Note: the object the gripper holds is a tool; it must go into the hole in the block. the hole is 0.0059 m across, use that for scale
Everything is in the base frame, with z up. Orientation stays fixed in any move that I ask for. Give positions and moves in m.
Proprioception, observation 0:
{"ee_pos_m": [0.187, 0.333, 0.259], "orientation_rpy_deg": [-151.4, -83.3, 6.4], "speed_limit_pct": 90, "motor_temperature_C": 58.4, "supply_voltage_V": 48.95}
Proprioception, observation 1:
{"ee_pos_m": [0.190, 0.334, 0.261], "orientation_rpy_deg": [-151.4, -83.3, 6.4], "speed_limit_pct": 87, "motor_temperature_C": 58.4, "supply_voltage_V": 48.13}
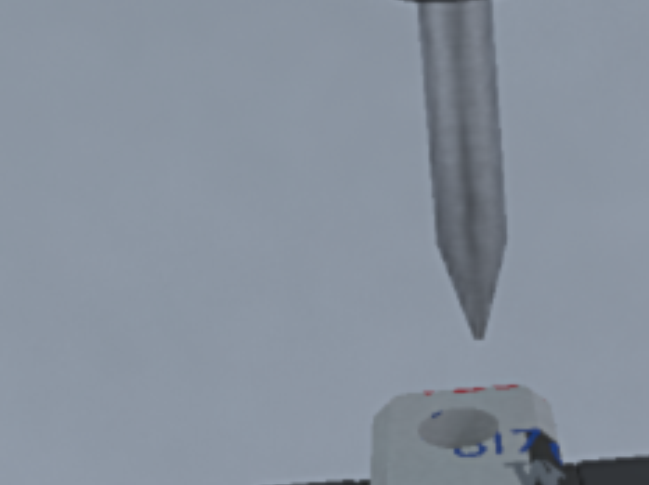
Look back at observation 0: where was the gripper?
[0.187, 0.333, 0.259]
